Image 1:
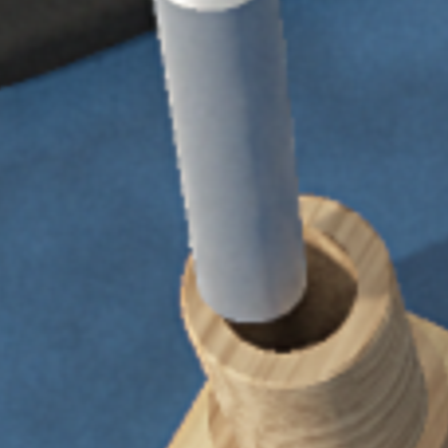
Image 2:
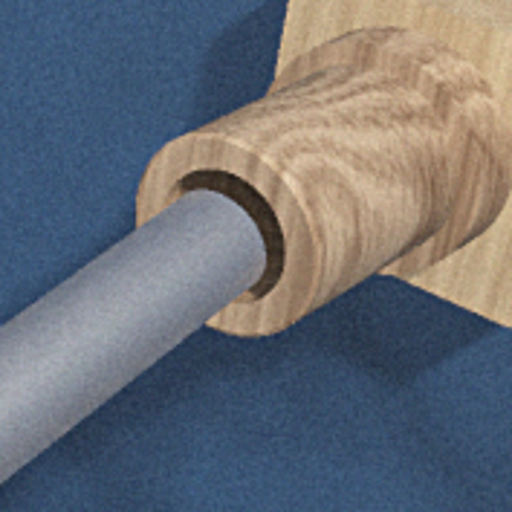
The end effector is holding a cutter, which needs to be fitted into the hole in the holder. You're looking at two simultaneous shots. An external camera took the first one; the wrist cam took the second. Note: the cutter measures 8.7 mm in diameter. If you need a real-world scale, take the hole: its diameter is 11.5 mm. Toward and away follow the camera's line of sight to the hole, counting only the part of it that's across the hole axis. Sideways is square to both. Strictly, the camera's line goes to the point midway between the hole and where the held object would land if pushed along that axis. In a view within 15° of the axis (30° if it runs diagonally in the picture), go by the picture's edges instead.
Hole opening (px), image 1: [287, 287]
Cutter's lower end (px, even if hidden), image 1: [252, 283]
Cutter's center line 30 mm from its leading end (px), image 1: [223, 44]
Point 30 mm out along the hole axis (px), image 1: [221, 103]
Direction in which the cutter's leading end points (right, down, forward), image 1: [-0.05, 0.44, 0.90]
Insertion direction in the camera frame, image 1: [0.04, 0.31, 0.95]
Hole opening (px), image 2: [222, 236]
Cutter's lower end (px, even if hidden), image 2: [224, 234]
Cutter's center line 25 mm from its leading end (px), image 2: [28, 383]
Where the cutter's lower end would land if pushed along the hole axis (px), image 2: [243, 224]
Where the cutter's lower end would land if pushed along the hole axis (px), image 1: [258, 298]
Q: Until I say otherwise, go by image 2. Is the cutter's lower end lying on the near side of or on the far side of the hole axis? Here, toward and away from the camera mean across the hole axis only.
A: Near side
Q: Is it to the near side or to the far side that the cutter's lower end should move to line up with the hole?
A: Far side
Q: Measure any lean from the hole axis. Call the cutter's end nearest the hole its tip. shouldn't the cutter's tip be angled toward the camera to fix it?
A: no
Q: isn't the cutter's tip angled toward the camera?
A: yes
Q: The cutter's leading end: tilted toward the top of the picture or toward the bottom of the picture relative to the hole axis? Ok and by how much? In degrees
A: Up, 5.9°
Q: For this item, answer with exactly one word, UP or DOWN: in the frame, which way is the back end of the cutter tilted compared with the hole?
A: DOWN
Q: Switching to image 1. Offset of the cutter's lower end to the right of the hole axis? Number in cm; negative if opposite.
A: -0.2
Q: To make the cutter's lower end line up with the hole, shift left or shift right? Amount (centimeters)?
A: Right, 0.2 cm
